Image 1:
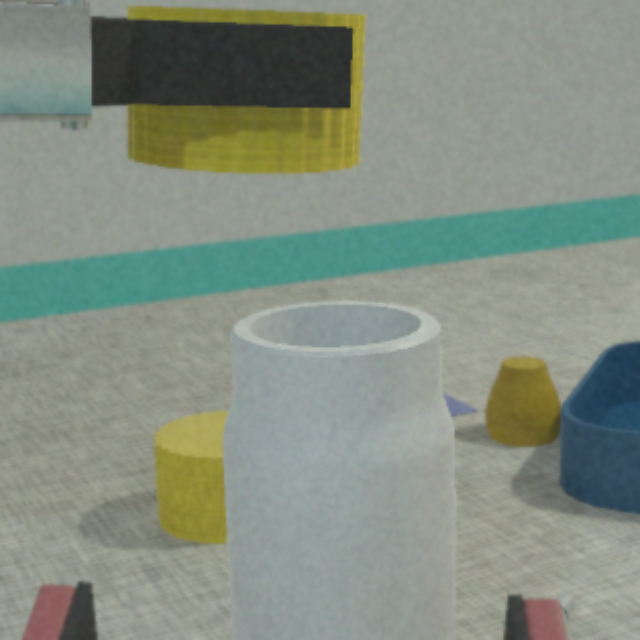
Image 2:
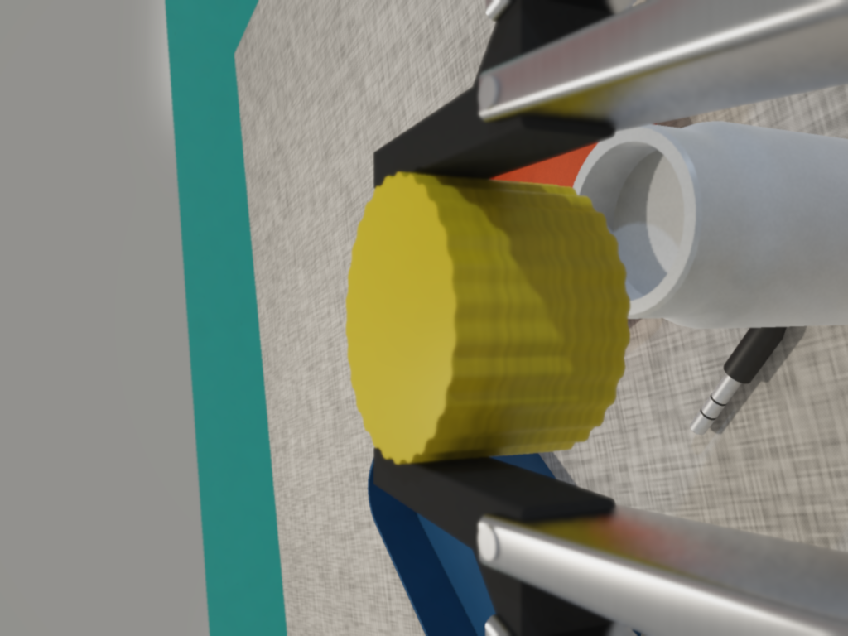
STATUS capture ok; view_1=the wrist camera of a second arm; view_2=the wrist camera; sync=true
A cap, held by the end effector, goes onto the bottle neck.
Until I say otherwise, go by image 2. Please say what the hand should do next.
Tilt the cap's back end 4° toward the viewer, pivoting on its leading end. Shift the cap 20.2 mm toward the top of the picture and 16.4 mm away from the viewer. Then push it straight on.
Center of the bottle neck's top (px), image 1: [335, 324]
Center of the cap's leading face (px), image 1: [244, 158]
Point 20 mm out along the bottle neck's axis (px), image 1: [332, 230]
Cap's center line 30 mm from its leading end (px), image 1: [247, 18]
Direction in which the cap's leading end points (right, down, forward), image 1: [-0.04, 0.97, 0.22]
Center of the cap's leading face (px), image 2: [545, 318]
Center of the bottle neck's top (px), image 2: [624, 222]
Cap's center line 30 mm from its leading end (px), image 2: [400, 318]
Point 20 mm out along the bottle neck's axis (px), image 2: [553, 218]
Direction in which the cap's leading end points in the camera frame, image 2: [0.91, 0.00, 0.41]
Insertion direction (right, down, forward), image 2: [0.88, -0.01, 0.47]
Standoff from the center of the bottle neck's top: 33.4 mm
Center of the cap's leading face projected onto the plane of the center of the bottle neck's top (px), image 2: [674, 315]
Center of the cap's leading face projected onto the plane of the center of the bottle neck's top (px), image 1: [250, 306]

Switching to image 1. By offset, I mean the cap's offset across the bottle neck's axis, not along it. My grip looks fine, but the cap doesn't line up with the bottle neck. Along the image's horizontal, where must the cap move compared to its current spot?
To the right of it.
